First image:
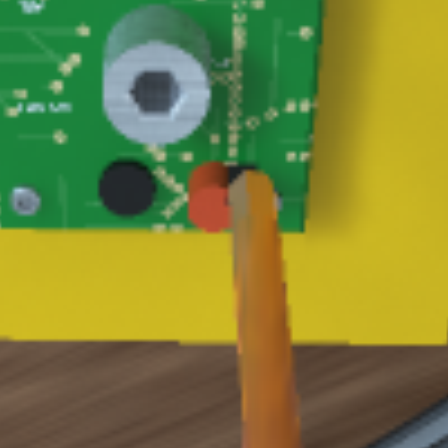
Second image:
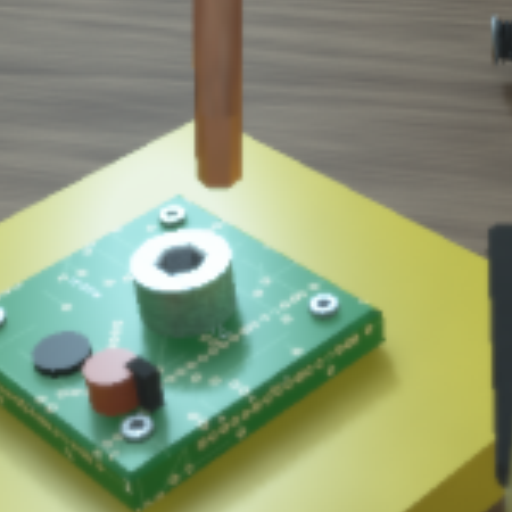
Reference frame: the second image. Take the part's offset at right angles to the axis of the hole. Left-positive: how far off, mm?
-6.3 mm
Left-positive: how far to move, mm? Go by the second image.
6.3 mm
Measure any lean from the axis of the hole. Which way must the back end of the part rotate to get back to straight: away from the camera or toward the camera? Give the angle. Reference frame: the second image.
Toward the camera, 2°
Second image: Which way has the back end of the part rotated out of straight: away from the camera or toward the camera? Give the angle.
Away from the camera, 2°
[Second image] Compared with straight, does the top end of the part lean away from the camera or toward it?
away
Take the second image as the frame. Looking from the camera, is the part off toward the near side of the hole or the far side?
Near side
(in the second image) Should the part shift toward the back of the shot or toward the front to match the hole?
Toward the back
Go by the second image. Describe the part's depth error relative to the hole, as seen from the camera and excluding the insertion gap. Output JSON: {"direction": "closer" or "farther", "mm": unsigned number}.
{"direction": "closer", "mm": 9.8}
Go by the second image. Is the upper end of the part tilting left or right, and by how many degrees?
Right, 6 degrees
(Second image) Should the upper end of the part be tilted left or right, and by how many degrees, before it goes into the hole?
Left, 6 degrees
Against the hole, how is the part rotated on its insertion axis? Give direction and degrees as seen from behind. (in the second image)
Clockwise 12°
